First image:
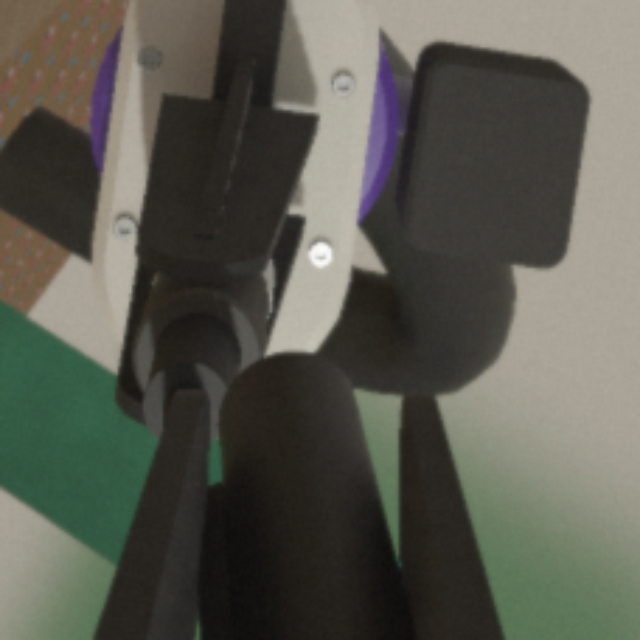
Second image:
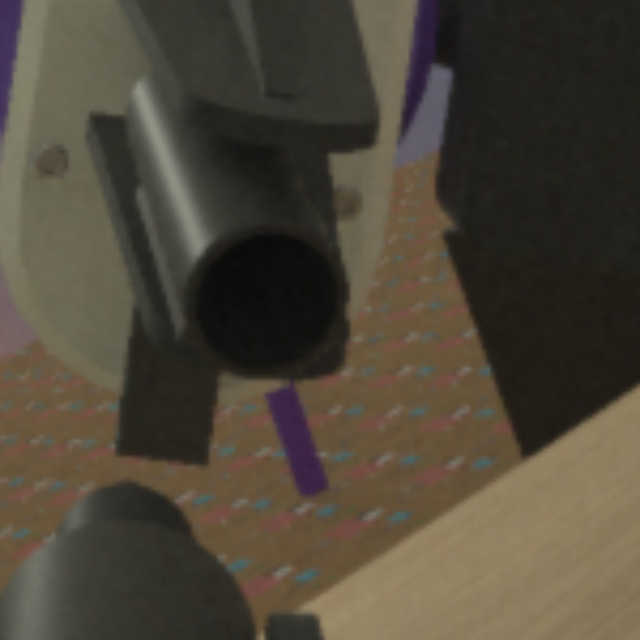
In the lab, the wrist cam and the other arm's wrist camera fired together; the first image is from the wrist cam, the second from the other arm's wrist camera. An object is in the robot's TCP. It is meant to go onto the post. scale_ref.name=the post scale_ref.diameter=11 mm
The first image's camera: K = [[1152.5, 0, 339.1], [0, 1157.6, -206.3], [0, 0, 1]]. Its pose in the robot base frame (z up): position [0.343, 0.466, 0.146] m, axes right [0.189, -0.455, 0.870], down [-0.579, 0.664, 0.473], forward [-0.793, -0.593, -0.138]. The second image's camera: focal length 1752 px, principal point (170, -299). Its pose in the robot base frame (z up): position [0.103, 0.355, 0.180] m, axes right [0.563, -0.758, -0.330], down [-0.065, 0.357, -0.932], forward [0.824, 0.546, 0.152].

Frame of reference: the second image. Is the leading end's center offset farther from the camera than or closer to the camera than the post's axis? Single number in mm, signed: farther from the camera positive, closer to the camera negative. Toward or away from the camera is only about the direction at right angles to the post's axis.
-10
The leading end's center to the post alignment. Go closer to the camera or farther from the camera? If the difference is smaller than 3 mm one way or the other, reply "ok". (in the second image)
Farther
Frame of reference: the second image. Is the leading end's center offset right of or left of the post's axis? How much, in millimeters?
Right, 12 mm
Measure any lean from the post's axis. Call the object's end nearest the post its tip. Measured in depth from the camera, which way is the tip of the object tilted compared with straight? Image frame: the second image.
Away from the camera
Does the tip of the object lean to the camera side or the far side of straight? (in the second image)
It leans to the far side, by 9°.
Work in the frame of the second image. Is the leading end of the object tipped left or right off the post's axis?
Right
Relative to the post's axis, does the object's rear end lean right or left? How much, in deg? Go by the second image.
Left, 7 deg
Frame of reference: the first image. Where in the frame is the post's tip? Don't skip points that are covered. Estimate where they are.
(177, 444)
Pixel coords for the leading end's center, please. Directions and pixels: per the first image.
(287, 414)
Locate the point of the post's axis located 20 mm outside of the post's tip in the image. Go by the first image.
(150, 562)
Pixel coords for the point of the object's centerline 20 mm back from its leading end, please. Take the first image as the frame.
(314, 576)
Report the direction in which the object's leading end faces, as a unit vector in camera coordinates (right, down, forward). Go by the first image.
[-0.15, -0.12, 0.98]
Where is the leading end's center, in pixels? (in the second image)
(267, 301)
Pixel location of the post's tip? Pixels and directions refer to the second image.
(126, 503)
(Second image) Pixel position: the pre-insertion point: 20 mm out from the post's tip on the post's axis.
(129, 398)
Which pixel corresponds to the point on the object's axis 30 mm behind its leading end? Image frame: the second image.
(206, 154)
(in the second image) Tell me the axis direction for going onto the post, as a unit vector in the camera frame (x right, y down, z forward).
[0.01, -0.02, -1.00]
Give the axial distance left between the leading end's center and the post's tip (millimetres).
12 mm
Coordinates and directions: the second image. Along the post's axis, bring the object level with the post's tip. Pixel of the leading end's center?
(278, 356)
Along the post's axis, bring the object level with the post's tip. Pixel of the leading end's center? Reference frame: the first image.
(290, 357)
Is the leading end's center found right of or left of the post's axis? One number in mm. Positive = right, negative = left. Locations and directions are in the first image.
+11
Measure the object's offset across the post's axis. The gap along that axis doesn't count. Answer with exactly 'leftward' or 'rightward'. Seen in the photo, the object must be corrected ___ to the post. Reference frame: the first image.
leftward
